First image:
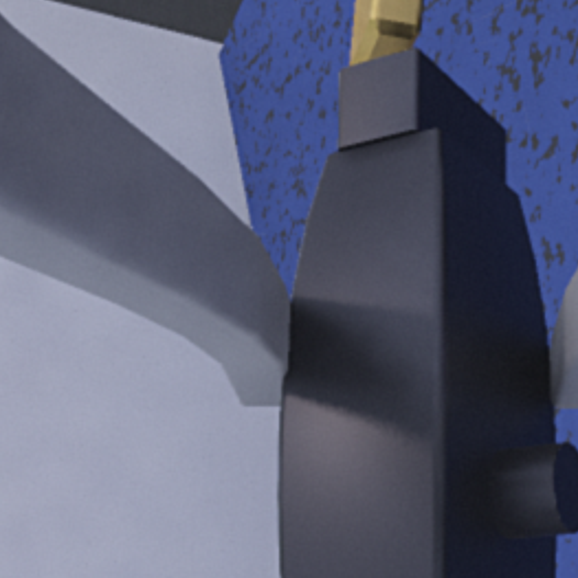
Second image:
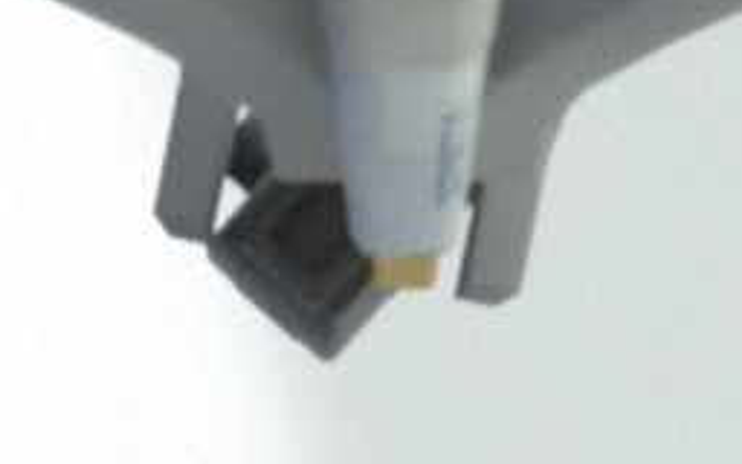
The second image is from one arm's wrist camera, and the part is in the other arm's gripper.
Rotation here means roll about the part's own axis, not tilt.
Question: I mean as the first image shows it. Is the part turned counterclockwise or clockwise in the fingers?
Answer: counterclockwise
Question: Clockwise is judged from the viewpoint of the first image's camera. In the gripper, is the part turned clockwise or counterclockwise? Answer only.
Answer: counterclockwise
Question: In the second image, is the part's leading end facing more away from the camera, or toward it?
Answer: toward
